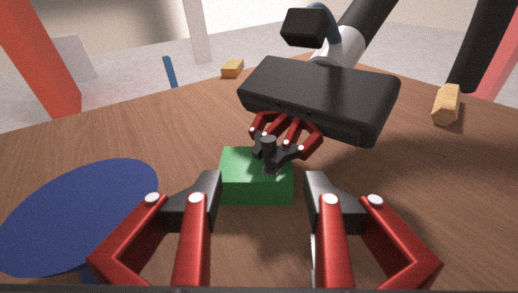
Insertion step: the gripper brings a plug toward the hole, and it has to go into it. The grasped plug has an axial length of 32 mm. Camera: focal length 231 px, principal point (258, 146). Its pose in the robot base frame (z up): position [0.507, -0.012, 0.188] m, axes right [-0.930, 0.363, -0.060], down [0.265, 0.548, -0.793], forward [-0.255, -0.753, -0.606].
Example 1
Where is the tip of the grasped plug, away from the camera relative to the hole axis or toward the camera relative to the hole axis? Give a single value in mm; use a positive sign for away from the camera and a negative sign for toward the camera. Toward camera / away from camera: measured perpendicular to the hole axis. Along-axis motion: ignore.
0.0
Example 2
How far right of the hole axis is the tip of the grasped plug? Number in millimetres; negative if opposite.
-0.1
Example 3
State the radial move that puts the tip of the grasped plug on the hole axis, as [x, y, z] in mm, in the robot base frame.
[0.0, 0.1, 0.0]
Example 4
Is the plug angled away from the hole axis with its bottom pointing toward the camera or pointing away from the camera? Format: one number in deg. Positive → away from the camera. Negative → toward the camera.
-7
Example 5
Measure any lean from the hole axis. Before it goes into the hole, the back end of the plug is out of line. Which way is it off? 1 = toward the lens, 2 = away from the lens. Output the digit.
2
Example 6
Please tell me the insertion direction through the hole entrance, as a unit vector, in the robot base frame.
[0.00, 0.00, -1.00]
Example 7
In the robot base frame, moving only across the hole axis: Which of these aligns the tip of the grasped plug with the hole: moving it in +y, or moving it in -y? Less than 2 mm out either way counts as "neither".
neither
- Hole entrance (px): (271, 168)
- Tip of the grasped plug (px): (271, 167)
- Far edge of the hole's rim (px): (271, 163)
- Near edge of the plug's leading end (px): (271, 170)
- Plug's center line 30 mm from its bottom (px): (268, 140)
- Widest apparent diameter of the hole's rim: 15 px
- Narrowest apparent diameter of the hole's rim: 10 px
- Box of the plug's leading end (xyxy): [265, 164, 276, 170]
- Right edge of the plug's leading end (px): (276, 167)
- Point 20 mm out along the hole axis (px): (270, 152)
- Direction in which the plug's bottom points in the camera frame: [0.11, 0.86, 0.50]
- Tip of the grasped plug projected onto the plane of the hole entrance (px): (271, 168)
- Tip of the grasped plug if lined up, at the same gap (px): (271, 167)
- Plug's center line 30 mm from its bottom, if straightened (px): (270, 142)
